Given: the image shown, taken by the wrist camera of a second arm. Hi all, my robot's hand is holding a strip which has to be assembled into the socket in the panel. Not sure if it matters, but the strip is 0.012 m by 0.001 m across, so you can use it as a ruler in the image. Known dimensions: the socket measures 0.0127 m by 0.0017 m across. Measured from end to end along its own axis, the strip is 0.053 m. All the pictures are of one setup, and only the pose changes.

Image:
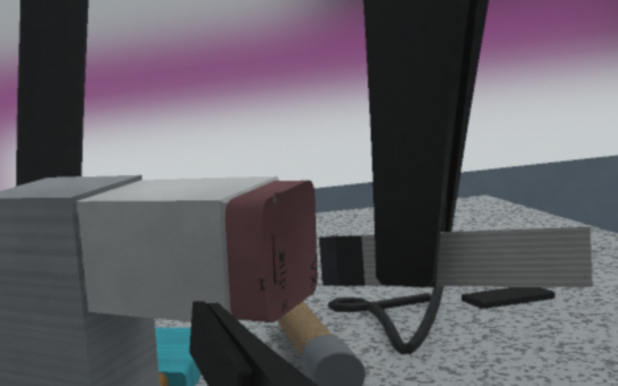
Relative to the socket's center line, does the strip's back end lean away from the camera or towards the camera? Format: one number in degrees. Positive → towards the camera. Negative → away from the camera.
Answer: 4
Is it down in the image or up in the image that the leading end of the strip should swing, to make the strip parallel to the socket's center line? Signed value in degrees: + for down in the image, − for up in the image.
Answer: -3
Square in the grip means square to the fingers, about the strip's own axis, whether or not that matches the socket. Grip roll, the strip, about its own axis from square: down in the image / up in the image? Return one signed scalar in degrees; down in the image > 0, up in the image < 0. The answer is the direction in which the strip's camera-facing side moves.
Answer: 8
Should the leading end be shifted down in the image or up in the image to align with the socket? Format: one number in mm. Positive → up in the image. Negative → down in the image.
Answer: 0
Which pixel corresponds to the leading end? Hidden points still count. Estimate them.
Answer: [321, 261]

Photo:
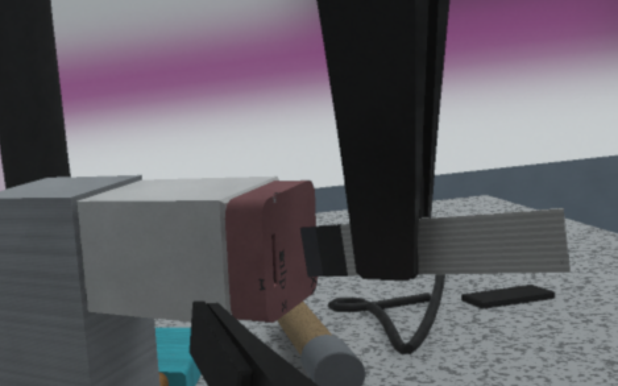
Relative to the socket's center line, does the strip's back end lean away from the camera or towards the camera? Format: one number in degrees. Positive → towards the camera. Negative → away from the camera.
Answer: 12
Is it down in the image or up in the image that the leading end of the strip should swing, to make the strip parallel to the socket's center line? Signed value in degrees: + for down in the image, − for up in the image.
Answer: -4
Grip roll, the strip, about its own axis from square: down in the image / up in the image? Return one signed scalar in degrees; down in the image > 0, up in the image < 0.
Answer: -1
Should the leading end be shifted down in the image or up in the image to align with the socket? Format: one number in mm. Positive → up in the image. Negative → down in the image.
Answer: -2
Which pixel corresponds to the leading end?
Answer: [304, 251]

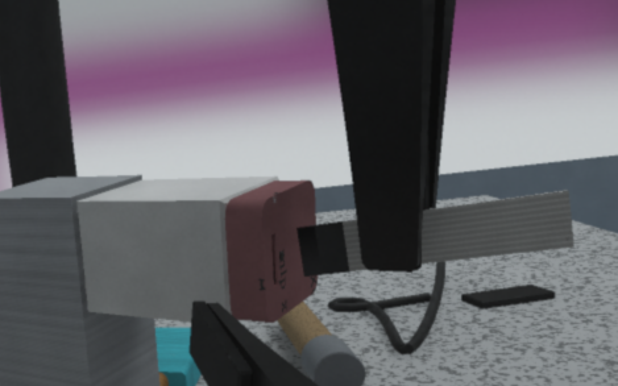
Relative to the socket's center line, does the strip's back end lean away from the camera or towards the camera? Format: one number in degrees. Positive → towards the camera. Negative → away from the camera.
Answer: -13
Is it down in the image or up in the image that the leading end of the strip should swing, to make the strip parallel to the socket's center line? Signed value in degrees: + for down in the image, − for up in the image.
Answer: -10
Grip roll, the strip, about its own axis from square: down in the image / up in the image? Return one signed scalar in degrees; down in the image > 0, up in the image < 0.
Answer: 1
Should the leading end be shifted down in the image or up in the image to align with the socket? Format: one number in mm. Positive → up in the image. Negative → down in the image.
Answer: -2
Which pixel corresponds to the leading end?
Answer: [300, 252]

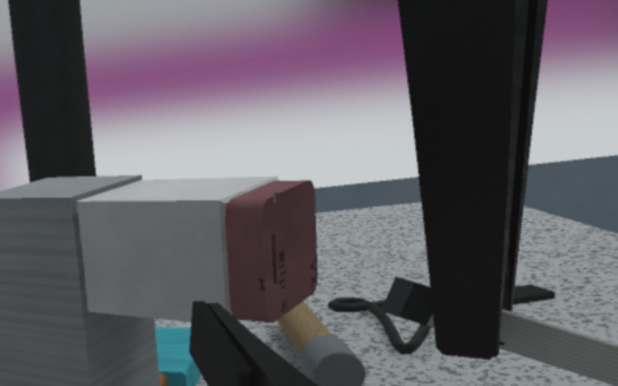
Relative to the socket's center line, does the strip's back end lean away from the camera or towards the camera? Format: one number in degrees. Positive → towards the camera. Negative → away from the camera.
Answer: -17
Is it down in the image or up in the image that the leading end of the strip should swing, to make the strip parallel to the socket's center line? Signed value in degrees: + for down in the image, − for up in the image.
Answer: 15
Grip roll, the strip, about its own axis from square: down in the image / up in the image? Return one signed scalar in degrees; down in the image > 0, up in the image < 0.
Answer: 28
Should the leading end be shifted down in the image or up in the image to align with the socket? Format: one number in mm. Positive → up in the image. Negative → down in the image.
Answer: 7
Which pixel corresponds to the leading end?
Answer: [387, 294]

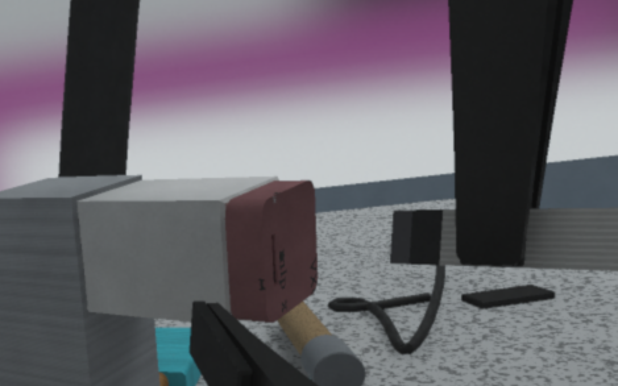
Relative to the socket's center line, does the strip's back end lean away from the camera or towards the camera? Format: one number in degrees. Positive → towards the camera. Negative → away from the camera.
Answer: 3
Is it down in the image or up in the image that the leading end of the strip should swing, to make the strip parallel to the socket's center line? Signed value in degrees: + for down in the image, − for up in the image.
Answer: -1
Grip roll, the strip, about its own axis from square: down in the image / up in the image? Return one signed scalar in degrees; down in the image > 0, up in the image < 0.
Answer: 0
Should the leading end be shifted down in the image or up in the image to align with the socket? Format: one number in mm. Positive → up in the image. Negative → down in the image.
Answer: -6
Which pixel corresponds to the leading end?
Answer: [392, 237]

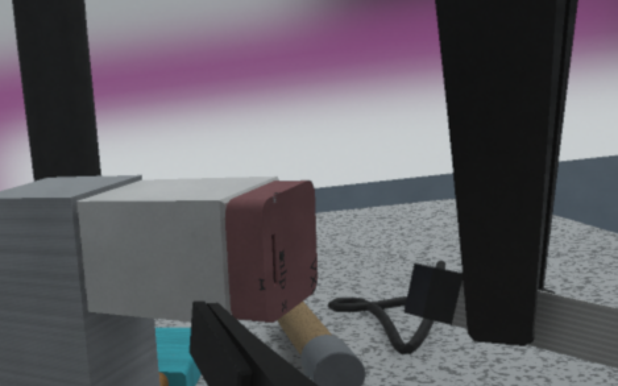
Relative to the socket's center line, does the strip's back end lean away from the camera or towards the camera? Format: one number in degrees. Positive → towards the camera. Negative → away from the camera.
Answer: 0
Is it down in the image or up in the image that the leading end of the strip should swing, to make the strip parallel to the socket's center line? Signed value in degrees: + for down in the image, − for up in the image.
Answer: 11
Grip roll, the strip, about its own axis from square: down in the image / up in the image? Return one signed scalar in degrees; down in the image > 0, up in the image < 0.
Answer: 0
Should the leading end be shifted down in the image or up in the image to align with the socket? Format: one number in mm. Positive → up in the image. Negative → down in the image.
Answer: 5
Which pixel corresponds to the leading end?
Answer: [409, 287]
